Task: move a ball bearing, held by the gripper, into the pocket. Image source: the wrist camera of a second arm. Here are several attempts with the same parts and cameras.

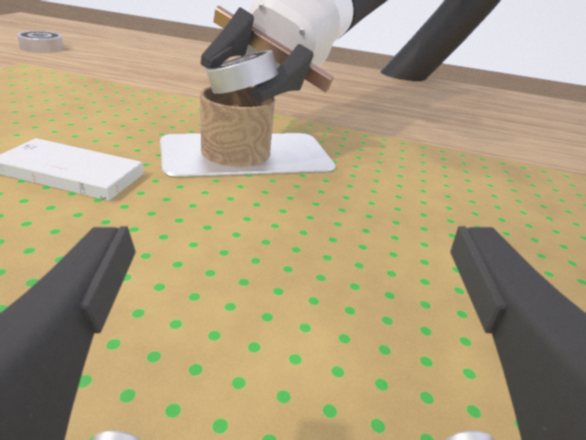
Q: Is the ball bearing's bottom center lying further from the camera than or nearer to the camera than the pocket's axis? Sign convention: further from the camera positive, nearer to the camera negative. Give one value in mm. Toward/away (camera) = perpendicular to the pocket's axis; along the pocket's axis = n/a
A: +1.8

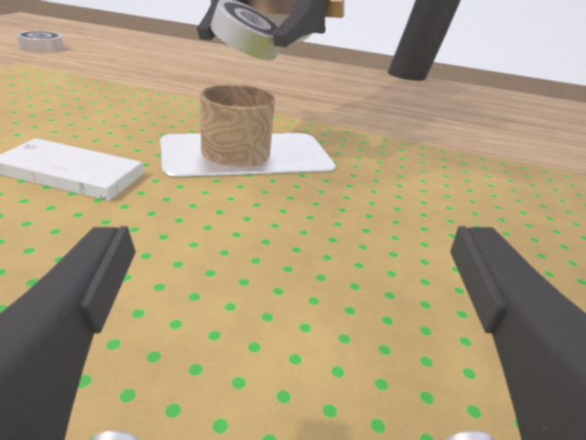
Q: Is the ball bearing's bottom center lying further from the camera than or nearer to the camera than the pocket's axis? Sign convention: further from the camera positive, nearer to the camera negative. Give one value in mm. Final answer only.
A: +5.9
